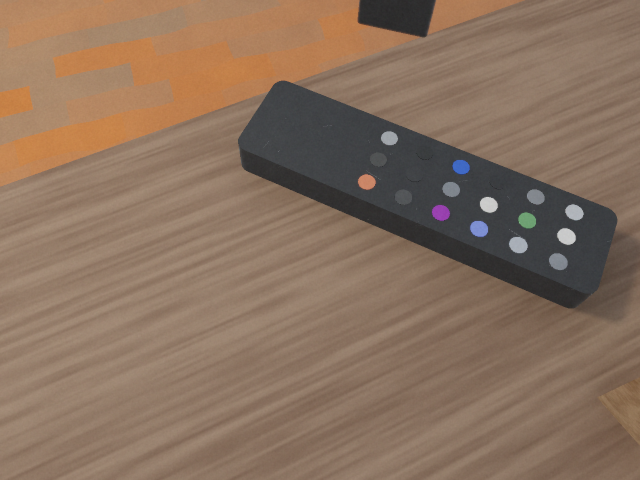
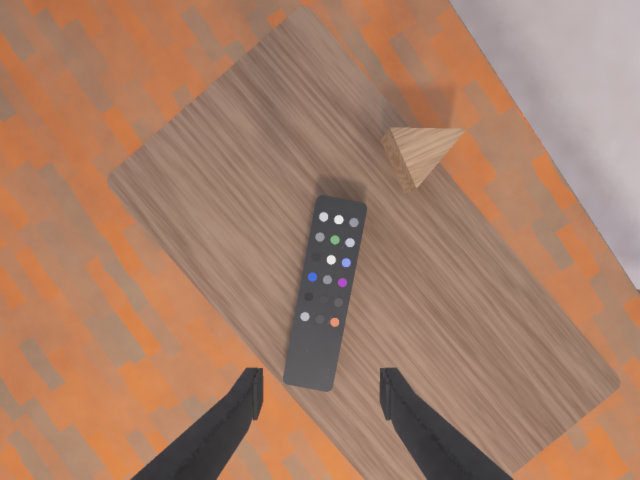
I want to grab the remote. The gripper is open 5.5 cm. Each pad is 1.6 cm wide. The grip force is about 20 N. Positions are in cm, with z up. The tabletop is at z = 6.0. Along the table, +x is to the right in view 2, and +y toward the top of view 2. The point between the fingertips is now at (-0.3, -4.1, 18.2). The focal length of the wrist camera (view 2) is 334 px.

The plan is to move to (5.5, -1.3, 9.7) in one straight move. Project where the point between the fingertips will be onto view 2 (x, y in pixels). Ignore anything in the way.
(400, 290)

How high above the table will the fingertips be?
3.7 cm

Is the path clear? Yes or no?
Yes

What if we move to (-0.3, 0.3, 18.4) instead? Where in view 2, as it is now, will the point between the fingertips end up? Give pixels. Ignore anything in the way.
(321, 291)

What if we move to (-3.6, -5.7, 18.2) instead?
(252, 415)
